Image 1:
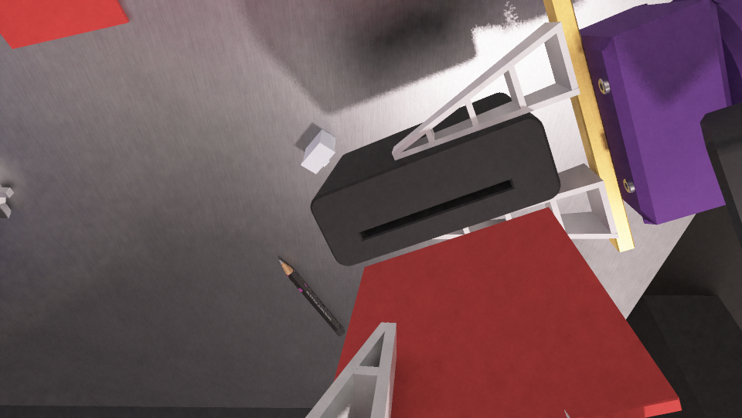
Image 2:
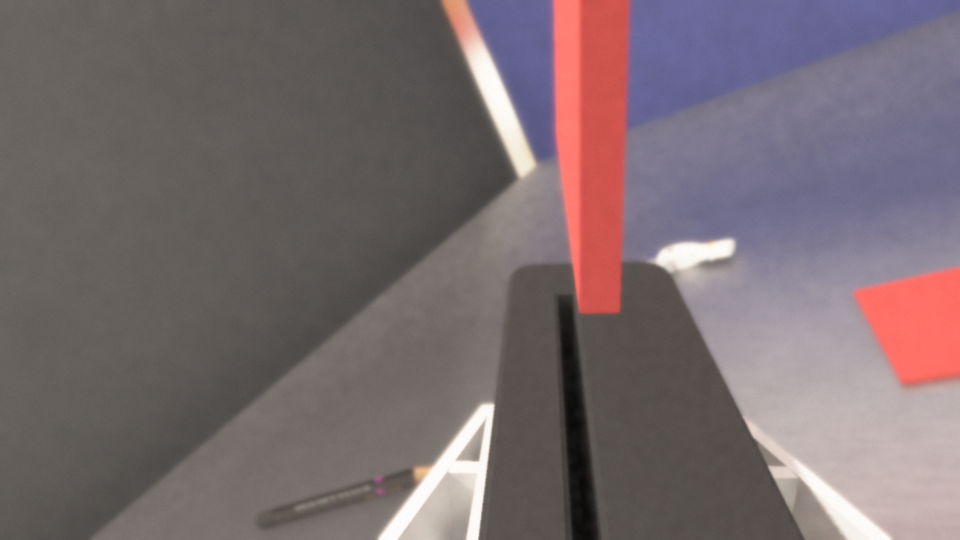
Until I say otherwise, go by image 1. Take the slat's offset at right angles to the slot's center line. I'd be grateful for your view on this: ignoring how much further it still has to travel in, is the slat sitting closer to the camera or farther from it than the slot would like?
closer
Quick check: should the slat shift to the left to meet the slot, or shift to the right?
It should shift to the left.
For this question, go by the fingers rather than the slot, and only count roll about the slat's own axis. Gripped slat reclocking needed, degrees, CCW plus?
-22°
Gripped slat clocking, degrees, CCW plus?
+22°
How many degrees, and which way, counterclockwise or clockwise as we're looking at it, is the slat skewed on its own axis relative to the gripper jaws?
22 degrees counterclockwise
